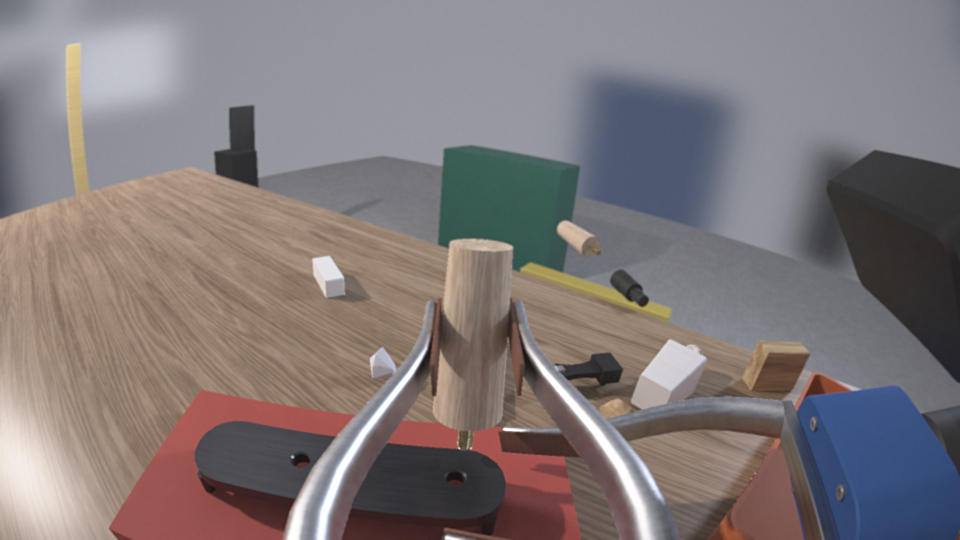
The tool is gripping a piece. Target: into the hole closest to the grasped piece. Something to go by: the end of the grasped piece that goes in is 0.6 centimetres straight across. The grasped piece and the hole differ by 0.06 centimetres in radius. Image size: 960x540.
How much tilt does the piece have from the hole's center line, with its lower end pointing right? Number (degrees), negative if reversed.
1
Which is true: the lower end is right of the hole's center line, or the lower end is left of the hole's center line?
right
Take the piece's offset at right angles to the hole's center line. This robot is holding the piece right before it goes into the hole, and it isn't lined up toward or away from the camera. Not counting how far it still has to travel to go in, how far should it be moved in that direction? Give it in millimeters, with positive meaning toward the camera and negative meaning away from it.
+11.2 mm
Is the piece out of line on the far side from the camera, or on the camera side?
On the far side from the camera, 11.2 mm.
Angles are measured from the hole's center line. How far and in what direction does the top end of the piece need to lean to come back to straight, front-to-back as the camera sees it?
10° toward the camera
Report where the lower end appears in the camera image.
(464, 446)
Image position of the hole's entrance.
(455, 477)
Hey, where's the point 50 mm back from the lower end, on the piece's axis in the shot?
(474, 328)
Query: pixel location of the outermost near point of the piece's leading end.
(464, 450)
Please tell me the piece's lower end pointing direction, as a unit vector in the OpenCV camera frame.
[-0.07, 0.97, 0.24]
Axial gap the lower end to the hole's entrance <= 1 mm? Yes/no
no
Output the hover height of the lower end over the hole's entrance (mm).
6.2 mm
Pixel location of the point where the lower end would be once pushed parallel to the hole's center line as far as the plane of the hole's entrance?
(463, 456)
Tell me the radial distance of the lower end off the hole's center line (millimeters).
11.5 mm
